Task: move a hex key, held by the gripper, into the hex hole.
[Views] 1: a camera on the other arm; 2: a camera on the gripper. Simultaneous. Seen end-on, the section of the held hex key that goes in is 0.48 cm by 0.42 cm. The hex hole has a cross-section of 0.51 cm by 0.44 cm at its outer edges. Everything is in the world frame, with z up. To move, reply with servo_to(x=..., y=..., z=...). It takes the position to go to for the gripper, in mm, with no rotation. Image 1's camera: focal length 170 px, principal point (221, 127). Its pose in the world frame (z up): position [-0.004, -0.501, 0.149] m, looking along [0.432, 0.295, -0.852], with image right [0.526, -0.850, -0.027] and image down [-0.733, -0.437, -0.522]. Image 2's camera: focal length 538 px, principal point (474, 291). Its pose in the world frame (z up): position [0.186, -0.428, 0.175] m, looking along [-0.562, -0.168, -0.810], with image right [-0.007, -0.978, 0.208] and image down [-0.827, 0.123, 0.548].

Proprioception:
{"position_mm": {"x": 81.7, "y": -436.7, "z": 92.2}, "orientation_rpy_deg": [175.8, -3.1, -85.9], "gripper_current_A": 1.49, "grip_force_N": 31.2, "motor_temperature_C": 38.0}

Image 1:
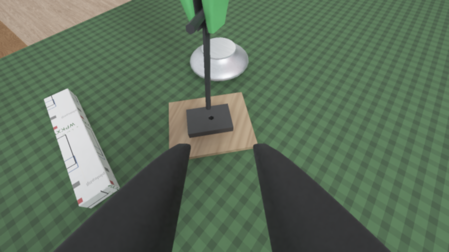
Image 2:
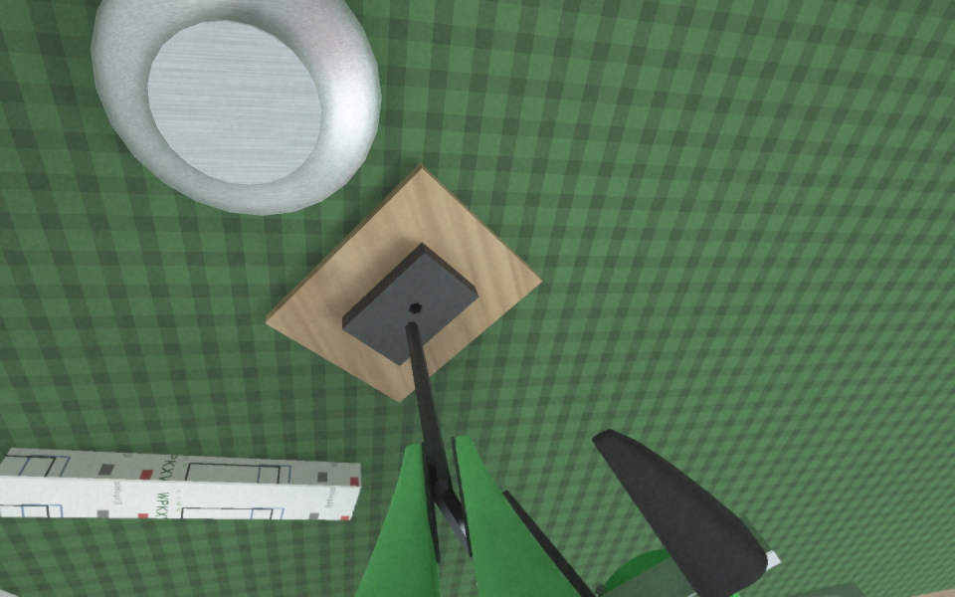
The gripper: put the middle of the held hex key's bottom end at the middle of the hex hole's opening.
servo_to(x=80.7, y=-439.3, z=80.7)

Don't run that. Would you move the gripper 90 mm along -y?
servo_to(x=81.7, y=-526.7, z=92.2)
